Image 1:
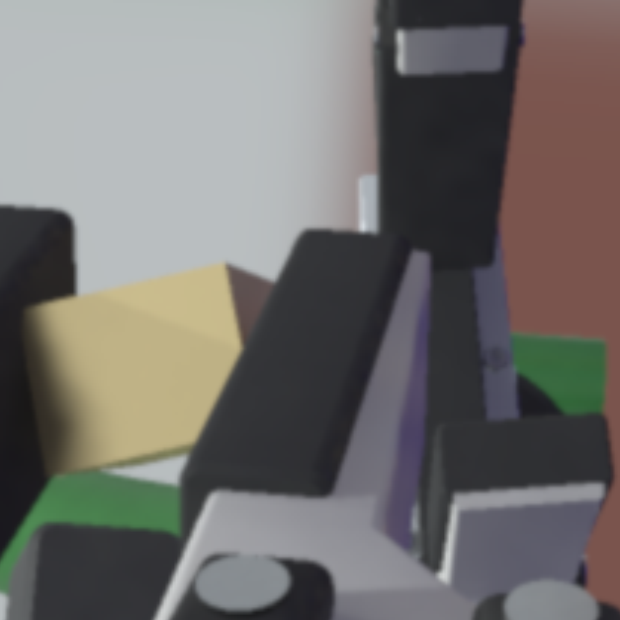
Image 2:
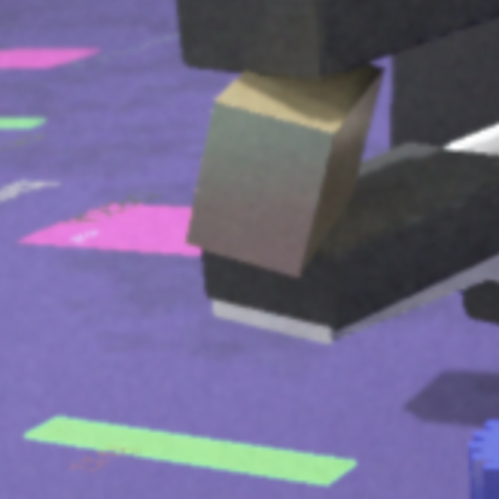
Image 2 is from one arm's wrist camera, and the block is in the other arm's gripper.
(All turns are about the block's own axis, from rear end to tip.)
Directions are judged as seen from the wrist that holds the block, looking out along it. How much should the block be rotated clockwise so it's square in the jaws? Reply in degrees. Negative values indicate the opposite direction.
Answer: 17
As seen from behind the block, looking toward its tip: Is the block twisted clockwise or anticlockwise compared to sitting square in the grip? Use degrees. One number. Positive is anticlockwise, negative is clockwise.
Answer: 17
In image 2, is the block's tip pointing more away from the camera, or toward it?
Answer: Toward
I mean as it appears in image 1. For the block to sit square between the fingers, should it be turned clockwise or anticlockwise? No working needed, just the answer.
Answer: Clockwise
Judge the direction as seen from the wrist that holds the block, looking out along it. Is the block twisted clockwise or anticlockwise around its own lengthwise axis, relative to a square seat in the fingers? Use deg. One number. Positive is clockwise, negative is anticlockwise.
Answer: -17
